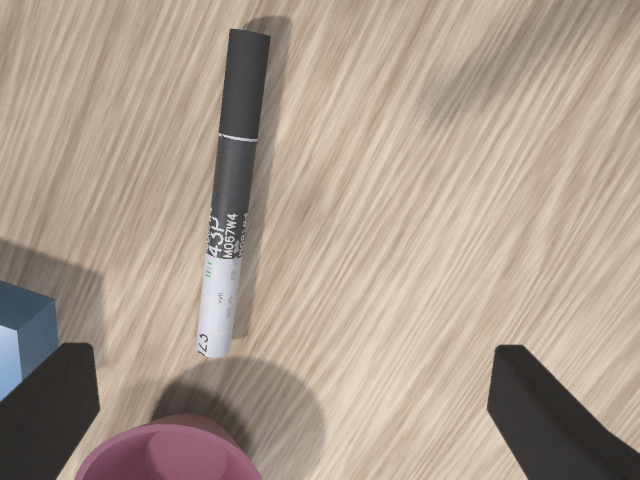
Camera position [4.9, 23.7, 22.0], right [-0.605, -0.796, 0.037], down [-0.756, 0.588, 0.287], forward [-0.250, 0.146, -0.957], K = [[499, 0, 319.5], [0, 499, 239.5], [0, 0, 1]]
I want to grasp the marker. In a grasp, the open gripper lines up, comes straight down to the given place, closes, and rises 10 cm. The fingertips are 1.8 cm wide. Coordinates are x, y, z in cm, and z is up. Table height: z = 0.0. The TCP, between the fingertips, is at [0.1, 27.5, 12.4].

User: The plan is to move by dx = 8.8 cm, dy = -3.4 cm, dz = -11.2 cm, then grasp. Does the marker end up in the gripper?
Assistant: No

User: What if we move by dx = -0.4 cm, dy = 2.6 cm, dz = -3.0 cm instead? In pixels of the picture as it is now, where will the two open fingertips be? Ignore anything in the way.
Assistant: [80, 382] and [383, 382]

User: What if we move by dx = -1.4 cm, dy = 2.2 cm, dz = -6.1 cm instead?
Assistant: [147, 344] and [395, 345]
